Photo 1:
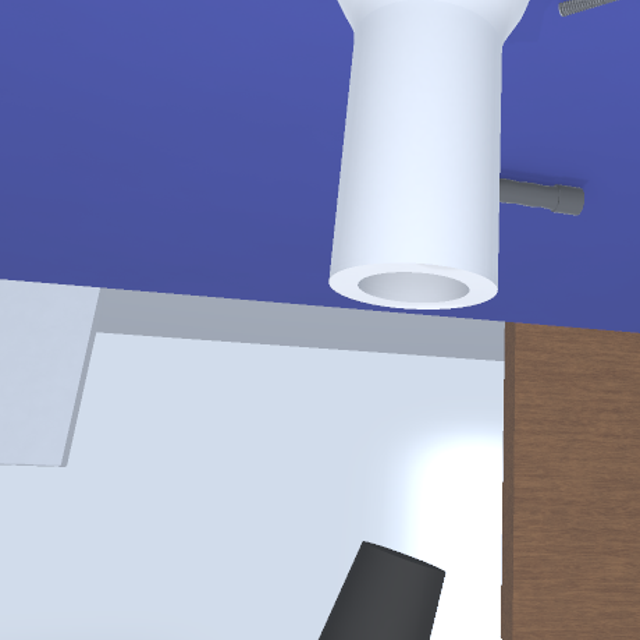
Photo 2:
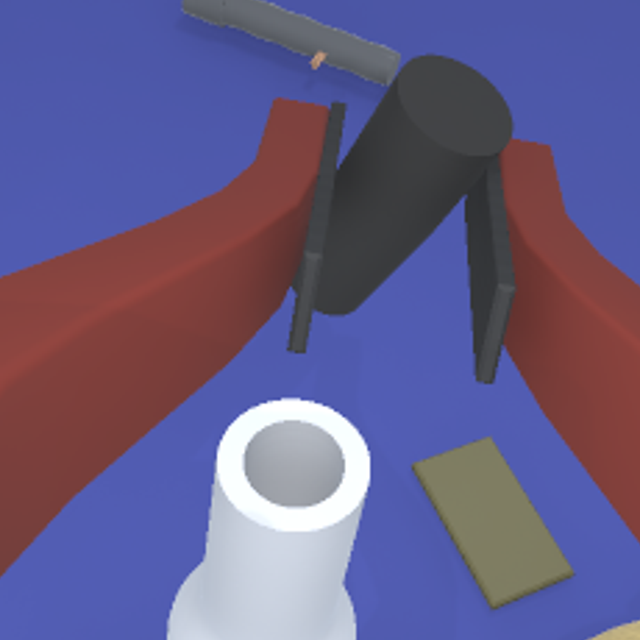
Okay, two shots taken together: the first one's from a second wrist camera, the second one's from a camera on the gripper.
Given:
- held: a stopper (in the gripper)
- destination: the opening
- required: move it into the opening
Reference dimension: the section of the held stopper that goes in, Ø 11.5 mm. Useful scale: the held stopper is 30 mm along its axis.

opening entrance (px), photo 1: (414, 288)
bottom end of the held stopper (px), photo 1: (404, 556)
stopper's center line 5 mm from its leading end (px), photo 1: (386, 608)
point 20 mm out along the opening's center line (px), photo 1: (402, 485)
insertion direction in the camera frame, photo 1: [0.02, -0.93, 0.36]
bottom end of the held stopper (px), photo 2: (326, 280)
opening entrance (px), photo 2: (294, 463)
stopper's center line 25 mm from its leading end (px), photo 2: (432, 136)
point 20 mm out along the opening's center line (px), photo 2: (314, 359)
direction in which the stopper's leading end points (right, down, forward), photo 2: [-0.45, 0.61, 0.66]
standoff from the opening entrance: 26.7 mm
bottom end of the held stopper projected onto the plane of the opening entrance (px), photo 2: (299, 424)
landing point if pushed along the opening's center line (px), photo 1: (418, 301)

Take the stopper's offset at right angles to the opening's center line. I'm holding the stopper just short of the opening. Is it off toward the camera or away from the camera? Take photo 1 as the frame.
It's off away from the camera.

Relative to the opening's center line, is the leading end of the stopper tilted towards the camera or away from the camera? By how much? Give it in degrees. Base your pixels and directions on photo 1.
away, 1°

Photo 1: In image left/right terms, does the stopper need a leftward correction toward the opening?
Yes

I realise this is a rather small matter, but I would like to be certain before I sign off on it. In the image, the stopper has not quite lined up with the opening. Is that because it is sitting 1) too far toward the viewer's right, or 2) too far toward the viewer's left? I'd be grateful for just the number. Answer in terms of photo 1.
1

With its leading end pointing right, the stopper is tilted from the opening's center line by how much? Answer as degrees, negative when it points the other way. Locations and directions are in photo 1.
+17

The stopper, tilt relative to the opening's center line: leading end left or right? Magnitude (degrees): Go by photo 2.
left, 17°

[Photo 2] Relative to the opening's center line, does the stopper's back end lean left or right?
right
